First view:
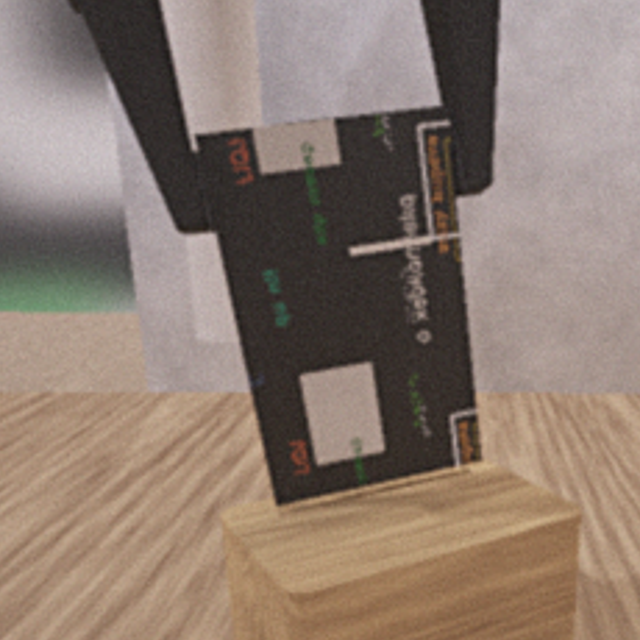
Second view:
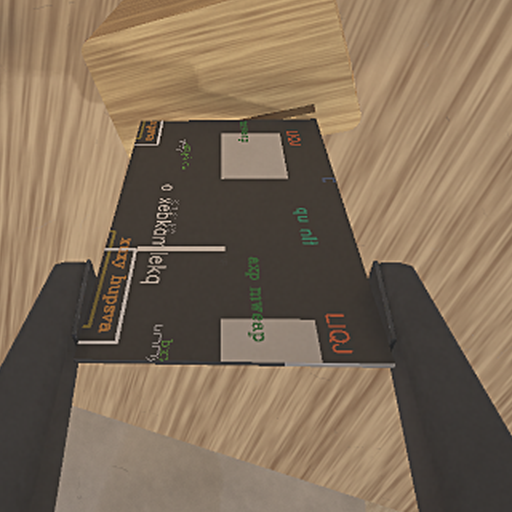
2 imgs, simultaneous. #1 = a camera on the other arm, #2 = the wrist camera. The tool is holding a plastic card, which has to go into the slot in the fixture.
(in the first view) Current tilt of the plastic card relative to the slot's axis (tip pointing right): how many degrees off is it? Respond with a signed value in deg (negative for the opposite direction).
7
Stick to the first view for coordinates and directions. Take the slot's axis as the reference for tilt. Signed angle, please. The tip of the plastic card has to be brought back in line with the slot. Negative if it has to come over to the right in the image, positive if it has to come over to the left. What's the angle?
7°
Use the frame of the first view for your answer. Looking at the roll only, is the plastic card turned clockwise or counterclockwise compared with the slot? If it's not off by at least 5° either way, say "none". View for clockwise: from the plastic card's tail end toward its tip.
clockwise
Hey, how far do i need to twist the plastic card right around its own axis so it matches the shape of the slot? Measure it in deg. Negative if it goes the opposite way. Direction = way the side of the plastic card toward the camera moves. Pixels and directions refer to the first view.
16
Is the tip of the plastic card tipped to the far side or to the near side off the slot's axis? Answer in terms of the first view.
far side
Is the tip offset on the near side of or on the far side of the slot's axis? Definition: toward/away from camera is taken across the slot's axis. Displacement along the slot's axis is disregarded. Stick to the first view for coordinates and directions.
near side
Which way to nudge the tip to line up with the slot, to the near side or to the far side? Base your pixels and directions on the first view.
far side
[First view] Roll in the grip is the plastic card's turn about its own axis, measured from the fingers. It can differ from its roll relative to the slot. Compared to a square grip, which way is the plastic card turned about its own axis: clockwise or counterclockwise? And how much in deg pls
0°
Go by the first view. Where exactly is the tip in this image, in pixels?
(381, 483)
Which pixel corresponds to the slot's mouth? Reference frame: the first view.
(381, 490)
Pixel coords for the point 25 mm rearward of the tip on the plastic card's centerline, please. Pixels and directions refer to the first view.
(367, 390)
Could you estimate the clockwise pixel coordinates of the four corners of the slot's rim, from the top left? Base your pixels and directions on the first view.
(277, 511), (467, 468), (473, 471), (281, 515)
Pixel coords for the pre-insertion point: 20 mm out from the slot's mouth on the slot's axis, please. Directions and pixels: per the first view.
(379, 416)
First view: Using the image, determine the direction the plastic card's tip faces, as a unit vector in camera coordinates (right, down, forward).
[0.11, 0.92, 0.38]
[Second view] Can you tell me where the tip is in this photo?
(227, 120)
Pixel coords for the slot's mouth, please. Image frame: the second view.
(226, 126)
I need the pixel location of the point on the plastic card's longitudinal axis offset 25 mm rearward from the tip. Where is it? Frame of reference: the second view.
(228, 165)
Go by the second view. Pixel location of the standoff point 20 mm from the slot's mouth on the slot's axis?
(218, 162)
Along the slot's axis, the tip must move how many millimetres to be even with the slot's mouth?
3.6 mm
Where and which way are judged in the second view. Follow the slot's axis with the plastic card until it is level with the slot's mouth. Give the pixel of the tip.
(228, 115)
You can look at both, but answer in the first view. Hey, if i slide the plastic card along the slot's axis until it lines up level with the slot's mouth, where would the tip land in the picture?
(382, 496)
